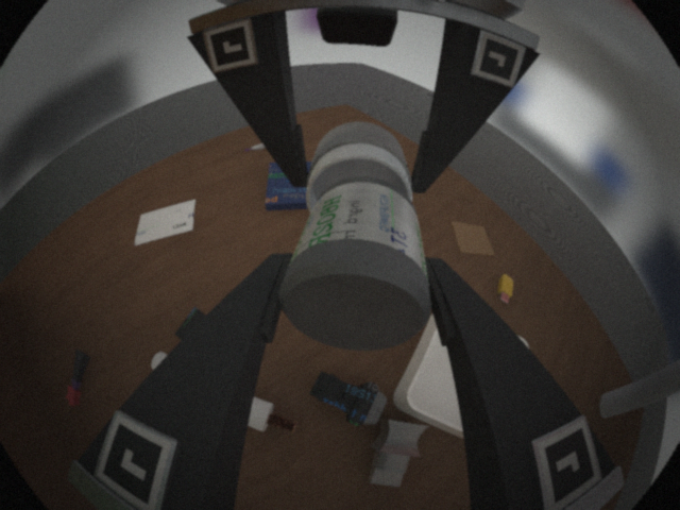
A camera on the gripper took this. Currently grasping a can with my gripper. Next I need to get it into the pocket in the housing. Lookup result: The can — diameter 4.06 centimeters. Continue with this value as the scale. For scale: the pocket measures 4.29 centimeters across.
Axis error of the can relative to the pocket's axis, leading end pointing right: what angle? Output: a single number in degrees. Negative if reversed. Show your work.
Leading end at (364,221)
30 mm back along its center line: (357,280)
If it were straight, that would be at (364,288)
The difference has a component of 6.9 px left
At about 3.3 px/mm, that's 6.9 / 3.3 = 2.1 mm
Its rear end leans asin(2.1 / 30) = 4° that way, so its leading end points right
So: 4
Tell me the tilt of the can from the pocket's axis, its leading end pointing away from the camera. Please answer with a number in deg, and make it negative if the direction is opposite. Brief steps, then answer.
If it were straight, the can would be seen about 42° from end-on
It's seen about 35° from end-on
Its rear end leans 42 - 35 = 7° closer to the camera, so its leading end points farther from the camera
So: 7
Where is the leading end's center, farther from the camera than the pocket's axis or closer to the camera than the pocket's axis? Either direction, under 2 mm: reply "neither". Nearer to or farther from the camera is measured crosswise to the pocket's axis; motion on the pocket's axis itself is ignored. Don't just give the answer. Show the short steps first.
Leading end at (364,221), pocket at (359,203)
Gap along the axis ≈ 13.0 mm
Pushed straight in, it lands at (364,201)
Its miss has a component of 1.3 px closer to the camera
Scale that way ≈ 1.84 px/mm
Offset = 1.3 / 1.84 = 0.7 mm
So: neither
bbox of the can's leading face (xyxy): [318, 179, 411, 256]
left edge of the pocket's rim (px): (310,203)
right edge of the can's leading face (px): (411,224)
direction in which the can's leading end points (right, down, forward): [0.14, -0.68, 0.72]
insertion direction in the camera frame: [0.07, -0.77, 0.64]
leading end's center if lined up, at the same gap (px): (358,223)
